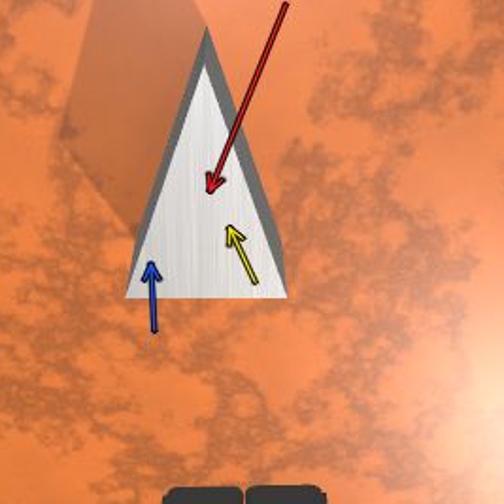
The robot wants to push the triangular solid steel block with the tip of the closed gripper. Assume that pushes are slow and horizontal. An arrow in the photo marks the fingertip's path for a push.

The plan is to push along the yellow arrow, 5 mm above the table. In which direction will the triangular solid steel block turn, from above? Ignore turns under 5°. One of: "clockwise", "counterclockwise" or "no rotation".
no rotation
